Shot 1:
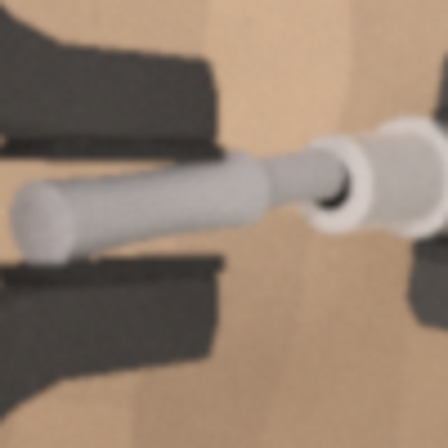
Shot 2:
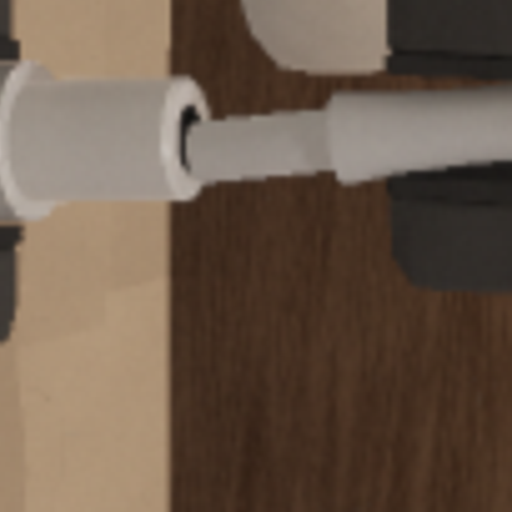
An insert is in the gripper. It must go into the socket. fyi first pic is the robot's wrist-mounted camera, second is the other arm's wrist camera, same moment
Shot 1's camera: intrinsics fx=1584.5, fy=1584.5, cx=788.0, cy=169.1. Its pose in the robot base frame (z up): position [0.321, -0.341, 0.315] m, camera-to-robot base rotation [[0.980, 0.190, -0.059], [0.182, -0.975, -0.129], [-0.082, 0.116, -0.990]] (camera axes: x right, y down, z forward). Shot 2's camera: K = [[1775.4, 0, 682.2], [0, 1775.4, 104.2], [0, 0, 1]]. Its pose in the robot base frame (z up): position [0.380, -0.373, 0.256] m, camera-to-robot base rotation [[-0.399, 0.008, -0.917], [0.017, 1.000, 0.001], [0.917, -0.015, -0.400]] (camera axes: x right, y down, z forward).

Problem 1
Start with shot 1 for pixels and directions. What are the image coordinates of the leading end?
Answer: (325, 172)
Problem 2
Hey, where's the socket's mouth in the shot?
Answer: (329, 184)
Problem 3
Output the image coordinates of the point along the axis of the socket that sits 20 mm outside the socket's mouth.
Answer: (178, 197)
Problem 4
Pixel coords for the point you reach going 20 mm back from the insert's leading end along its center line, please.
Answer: (167, 201)
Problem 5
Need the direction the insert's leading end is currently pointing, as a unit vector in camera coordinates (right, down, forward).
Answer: [0.42, -0.12, 0.90]
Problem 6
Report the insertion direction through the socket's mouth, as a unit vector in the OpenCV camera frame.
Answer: [0.39, -0.05, 0.92]
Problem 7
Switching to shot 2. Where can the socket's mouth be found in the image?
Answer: (190, 138)
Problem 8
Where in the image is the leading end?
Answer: (196, 152)
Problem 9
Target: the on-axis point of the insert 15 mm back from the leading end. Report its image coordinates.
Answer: (383, 134)
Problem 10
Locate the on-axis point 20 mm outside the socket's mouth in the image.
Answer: (440, 134)
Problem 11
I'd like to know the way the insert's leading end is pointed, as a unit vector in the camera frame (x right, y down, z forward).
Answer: [-0.99, 0.10, 0.07]
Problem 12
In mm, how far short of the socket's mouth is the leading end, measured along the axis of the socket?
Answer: 0.3 mm
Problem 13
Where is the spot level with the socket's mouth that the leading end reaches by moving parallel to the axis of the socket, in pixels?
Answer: (192, 152)
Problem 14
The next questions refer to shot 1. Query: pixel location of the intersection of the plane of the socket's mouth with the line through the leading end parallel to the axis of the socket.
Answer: (327, 172)
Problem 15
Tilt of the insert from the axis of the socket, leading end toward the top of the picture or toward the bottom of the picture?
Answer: Up
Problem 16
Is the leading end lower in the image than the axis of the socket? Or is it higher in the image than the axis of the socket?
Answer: Higher
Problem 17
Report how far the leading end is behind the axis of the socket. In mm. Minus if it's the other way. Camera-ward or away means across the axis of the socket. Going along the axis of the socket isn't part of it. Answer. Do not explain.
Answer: 0.0
